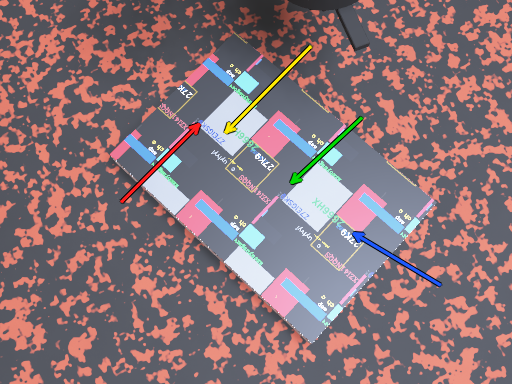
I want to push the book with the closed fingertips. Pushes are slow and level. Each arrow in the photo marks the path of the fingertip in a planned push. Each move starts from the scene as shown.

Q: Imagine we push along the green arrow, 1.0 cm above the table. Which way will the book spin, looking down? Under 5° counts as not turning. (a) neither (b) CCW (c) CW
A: c

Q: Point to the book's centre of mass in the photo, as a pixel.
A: [271, 182]

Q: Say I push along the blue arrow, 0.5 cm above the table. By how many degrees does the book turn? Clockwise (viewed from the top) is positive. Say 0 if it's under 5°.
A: 0
